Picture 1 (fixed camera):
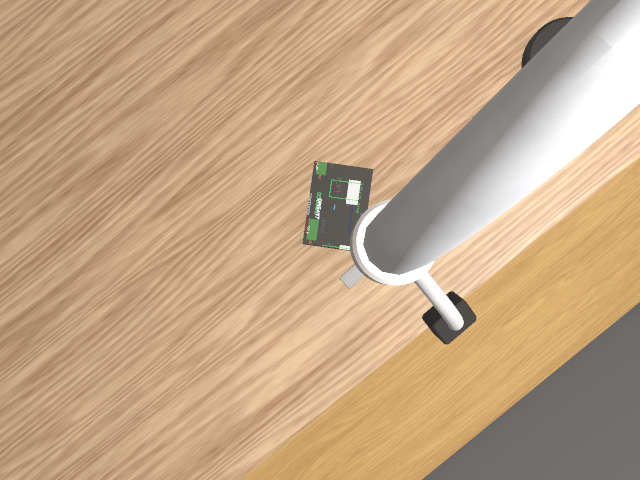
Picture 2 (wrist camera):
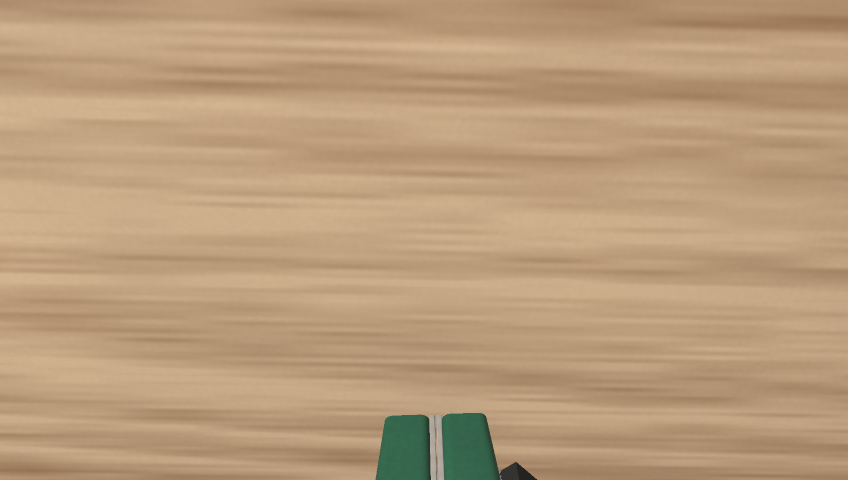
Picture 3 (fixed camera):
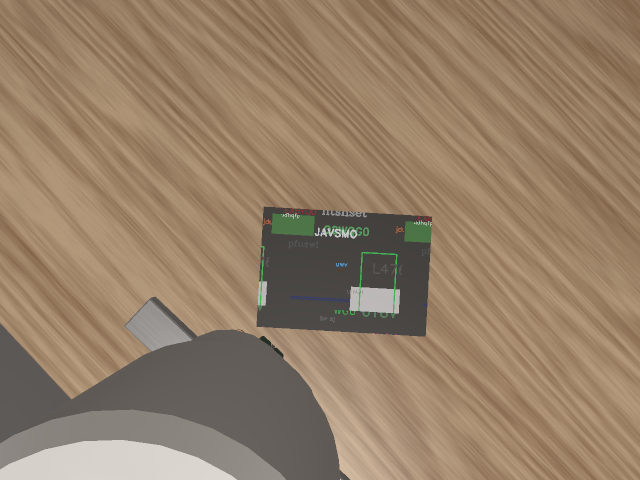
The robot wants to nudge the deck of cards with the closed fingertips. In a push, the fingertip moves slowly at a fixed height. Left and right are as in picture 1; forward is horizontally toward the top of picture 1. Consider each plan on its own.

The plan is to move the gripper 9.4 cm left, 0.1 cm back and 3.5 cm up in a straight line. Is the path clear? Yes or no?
No

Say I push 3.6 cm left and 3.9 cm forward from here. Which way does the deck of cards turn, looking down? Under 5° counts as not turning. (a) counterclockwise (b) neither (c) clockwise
c

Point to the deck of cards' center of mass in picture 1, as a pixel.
(337, 207)

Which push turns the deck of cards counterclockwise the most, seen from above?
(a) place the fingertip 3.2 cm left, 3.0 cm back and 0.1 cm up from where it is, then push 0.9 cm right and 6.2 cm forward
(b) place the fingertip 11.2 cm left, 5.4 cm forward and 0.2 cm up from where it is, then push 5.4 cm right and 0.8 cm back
(a)

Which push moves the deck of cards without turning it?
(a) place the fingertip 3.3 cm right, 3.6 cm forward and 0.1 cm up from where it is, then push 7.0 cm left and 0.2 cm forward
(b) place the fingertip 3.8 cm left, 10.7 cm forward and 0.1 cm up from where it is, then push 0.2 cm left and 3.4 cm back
(b)

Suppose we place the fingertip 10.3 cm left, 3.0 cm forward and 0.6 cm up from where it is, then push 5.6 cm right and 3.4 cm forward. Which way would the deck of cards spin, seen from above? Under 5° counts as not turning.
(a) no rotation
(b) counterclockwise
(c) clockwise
c

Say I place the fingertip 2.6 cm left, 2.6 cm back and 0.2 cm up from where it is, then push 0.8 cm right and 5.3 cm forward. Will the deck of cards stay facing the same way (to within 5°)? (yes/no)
no

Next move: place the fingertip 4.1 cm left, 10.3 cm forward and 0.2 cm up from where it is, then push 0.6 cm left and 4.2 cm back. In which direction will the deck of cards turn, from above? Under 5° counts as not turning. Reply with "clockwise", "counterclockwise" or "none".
counterclockwise

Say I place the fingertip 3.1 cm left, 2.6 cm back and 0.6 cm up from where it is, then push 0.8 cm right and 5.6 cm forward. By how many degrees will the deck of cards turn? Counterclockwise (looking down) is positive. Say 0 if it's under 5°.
23

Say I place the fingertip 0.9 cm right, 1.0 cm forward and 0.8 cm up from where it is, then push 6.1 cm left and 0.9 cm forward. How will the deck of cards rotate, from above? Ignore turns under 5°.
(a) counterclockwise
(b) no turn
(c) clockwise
c

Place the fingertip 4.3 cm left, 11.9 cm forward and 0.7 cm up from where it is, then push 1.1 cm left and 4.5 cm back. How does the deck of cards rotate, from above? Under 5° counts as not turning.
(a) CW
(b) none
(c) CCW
c

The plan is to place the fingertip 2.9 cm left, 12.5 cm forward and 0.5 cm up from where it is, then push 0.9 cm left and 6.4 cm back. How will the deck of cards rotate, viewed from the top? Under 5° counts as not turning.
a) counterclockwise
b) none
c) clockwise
b
